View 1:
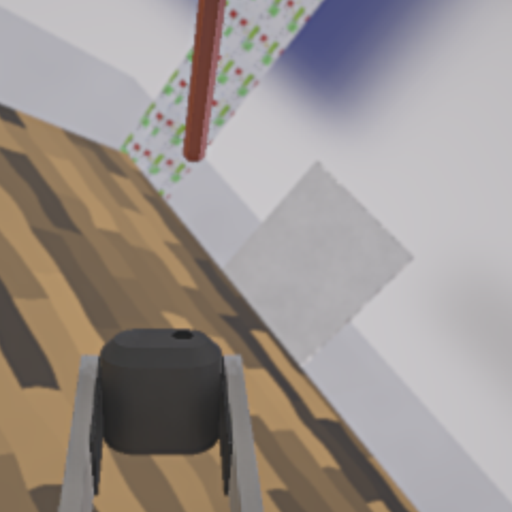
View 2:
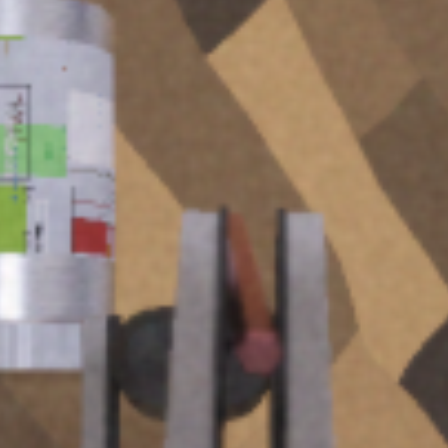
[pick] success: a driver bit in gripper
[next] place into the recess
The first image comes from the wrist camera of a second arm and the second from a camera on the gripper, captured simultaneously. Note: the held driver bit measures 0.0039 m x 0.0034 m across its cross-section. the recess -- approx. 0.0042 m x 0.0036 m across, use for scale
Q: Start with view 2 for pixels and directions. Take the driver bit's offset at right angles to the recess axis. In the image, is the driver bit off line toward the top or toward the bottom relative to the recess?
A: Toward the top
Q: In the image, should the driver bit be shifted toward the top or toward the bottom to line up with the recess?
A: Toward the bottom
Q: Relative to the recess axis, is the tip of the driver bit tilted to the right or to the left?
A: left
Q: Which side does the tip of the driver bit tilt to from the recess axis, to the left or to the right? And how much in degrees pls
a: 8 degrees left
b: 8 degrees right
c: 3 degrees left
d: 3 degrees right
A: c
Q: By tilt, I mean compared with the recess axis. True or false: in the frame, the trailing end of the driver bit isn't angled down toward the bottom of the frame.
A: False
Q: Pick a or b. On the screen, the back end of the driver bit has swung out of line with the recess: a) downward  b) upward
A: a
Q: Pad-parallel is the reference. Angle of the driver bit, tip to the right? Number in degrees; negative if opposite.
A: -4
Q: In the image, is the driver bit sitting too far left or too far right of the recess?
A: Right
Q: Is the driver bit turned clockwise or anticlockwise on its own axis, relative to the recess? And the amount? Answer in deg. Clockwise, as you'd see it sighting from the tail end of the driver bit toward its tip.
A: Hard to tell from this view: probably between 26 degrees clockwise and 9 degrees anticlockwise. A closer look or another angle would help.
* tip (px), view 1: (193, 156)
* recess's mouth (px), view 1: (182, 335)
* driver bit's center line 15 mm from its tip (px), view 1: (203, 73)
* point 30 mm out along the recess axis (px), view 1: (185, 160)
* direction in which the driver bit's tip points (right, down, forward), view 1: [-0.06, 0.62, 0.78]
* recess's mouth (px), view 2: (219, 344)
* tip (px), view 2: (230, 226)
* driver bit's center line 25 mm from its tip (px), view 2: (242, 278)
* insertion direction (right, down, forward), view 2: [-0.02, 0.25, 0.97]
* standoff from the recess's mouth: 29 mm
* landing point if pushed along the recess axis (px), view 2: (232, 280)
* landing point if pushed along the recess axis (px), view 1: (190, 316)
